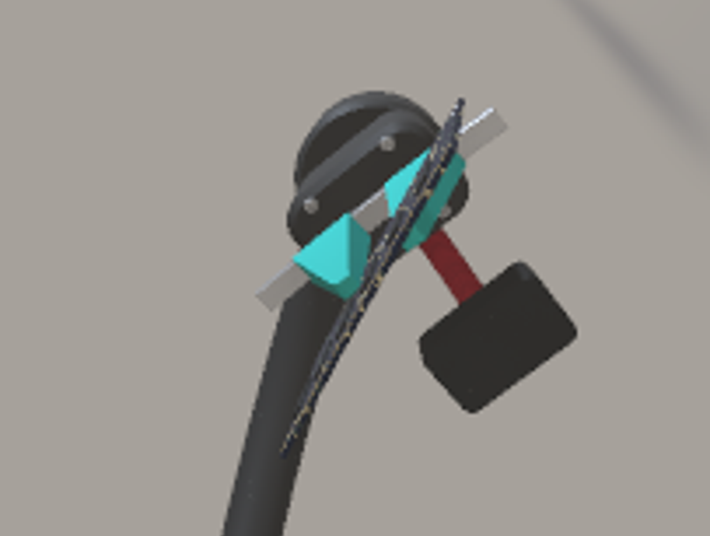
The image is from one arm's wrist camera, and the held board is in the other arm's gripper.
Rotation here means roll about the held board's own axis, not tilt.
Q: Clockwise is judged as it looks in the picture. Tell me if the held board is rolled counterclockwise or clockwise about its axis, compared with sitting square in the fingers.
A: Counterclockwise
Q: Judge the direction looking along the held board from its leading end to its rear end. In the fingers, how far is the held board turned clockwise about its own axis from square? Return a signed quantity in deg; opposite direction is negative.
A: -24.3
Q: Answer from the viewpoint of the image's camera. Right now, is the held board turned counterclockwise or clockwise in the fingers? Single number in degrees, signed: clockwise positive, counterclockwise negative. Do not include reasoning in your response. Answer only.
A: -24.3
